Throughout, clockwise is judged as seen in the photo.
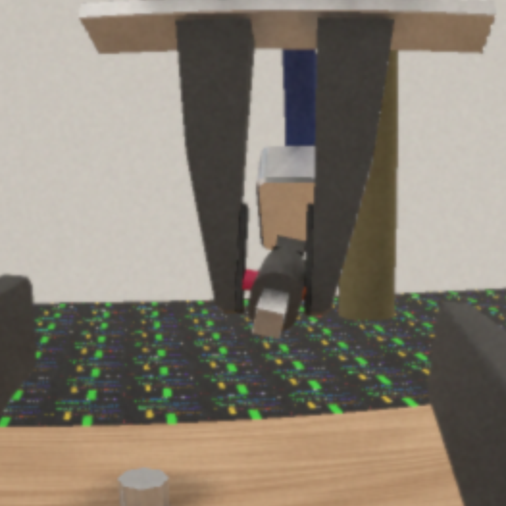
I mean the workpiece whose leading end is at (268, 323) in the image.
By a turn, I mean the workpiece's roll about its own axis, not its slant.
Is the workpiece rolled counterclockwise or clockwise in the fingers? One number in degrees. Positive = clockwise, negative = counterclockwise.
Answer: 11
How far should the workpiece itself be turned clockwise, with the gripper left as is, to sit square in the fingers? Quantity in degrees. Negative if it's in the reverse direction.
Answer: -11
